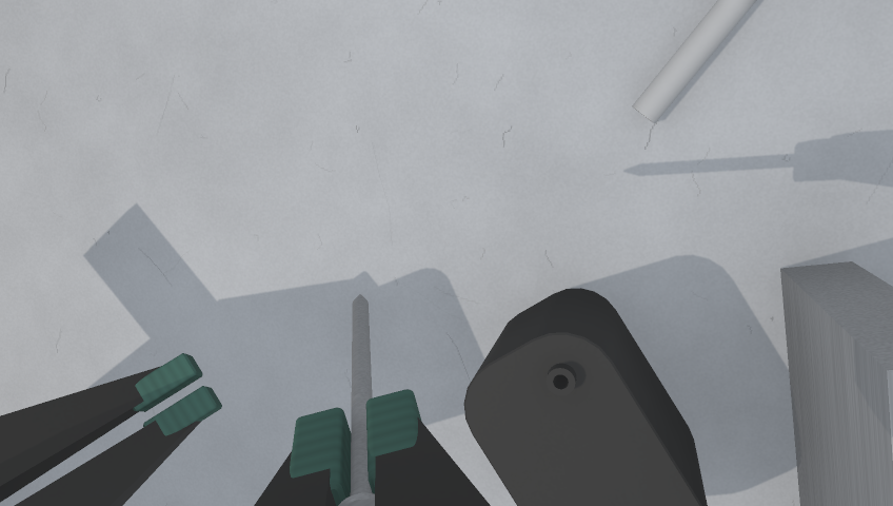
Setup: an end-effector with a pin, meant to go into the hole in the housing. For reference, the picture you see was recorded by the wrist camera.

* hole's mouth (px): (560, 381)
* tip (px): (360, 295)
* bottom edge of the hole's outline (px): (560, 389)
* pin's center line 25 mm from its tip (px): (361, 360)
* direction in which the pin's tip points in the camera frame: [-0.12, -0.33, 0.94]
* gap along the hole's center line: 25.2 mm
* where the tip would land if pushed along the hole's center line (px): (402, 268)

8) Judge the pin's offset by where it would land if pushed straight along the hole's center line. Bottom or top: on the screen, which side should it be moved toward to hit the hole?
bottom

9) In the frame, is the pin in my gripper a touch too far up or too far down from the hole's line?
up

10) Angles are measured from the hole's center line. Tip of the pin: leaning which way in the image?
Left

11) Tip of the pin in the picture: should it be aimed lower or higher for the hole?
lower
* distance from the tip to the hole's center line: 40.1 mm
